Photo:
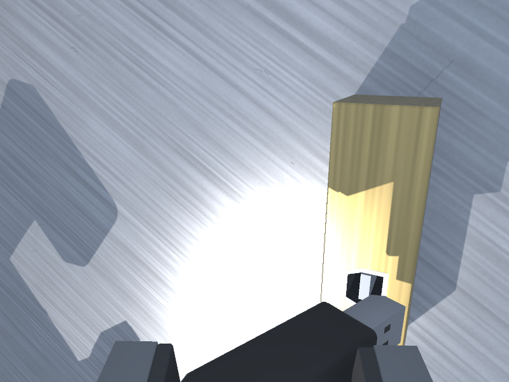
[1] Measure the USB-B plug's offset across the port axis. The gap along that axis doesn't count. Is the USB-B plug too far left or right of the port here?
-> right
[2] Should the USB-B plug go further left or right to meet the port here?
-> left
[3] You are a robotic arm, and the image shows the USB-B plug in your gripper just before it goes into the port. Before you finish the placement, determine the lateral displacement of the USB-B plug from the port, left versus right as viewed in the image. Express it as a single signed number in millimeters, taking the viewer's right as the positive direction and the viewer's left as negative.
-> +5.7 mm
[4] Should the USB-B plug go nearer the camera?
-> No
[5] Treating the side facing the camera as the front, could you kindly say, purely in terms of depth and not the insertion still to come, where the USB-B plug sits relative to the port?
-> In front of it
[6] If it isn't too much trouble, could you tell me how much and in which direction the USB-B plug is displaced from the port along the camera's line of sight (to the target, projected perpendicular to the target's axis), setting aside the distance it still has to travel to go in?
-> 2.2 mm toward the camera
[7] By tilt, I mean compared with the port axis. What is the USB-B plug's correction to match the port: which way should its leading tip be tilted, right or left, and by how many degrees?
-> Left, 25.2 degrees
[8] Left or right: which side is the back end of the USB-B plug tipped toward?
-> Left
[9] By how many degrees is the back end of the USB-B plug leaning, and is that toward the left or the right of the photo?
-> 25.2°, toward the left.
